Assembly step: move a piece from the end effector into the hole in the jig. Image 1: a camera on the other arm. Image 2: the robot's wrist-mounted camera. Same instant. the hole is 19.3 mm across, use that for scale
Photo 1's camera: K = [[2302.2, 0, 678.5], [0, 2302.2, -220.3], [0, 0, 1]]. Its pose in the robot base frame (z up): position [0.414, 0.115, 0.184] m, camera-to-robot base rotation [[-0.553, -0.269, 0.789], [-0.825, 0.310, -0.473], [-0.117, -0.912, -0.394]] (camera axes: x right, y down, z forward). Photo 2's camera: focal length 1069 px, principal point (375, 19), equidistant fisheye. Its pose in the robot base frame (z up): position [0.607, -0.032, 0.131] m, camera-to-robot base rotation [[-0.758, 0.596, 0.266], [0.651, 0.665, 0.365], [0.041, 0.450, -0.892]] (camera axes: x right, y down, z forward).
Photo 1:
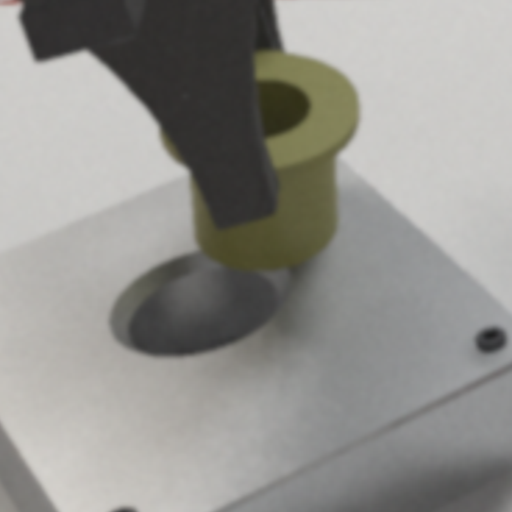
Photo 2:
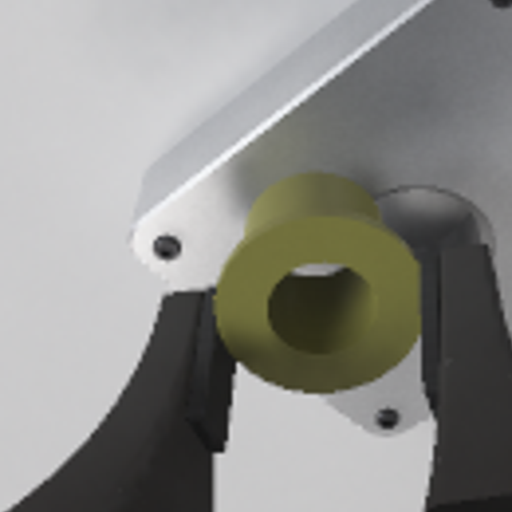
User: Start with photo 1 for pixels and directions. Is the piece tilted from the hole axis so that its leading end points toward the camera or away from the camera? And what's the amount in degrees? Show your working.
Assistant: If it were straight, the piece would be seen about 58° from end-on
It's seen about 52° from end-on
Its tail end leans 58 - 52 = 6° toward the camera, so its leading end points away from the camera
So: away, 6°

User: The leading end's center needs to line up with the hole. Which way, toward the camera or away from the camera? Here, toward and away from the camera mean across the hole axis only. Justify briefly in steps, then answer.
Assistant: Photo 1: leading end at (266, 224), hole at (200, 300)
Photo 2: leading end at (314, 234), hole at (414, 253)
Let g be the gap along the axis, d the offset away from photo 1's camera, and s the offset to the right in photo 1
s ≈ 10.3 mm
In photo 1 it looks 7.1 mm out along the axis: 0.84 g + 0.55 d - 0.01 s = 7.1
In photo 2 it looks -13.2 mm across the axis (right is positive): -0.95 d - 0.31 s = -13.2
Solving: g = 1.7 mm, d = 10.5 mm
So: toward

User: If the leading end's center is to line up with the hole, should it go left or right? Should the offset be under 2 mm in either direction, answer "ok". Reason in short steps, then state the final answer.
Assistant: Leading end at (266, 224), hole at (200, 300)
Gap along the axis ≈ 1.8 mm
Pushed straight in, it lands at (268, 235)
Its miss has a component of 81.3 px right
Scale that way ≈ 7.89 px/mm
Offset = 81.3 / 7.89 = 10.3 mm
So: left

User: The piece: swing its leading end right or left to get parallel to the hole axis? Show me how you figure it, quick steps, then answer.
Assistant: Leading end at (266, 224)
10 mm back along its center line: (262, 164)
If it were straight, that would be at (252, 160)
The difference has a component of 9.5 px right
At about 7.83 px/mm, that's 9.5 / 7.83 = 1.2 mm
Its tail end leans asin(1.2 / 10) = 7° that way, so its leading end points left
So: right
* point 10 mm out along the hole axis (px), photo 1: (184, 235)
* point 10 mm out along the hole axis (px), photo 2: (419, 300)
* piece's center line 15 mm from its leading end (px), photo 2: (320, 293)
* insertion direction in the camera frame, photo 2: [-0.04, -0.45, 0.89]
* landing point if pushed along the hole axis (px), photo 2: (314, 226)

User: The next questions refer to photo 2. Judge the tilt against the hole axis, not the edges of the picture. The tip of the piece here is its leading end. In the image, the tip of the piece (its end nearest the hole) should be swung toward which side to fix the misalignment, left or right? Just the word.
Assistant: right
